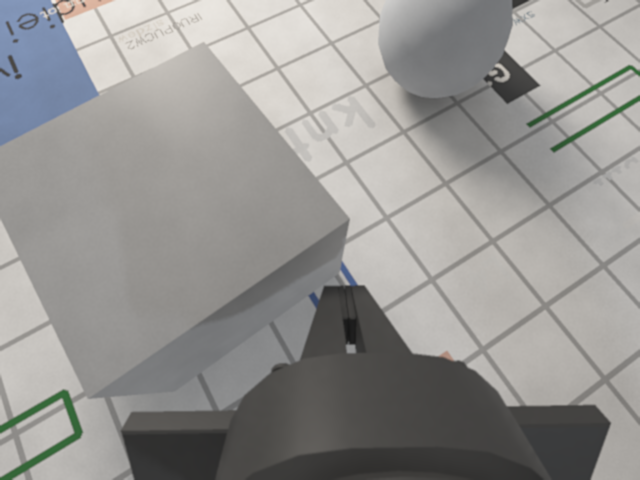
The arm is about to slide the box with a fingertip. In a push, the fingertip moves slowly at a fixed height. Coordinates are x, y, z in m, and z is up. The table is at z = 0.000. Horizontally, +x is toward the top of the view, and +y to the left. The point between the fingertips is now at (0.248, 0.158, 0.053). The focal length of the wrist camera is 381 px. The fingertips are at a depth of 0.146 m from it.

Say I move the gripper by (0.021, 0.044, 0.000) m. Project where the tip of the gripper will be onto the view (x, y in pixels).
(232, 244)

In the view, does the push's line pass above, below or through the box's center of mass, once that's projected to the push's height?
Through it

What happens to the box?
It slides along with almost no turn.
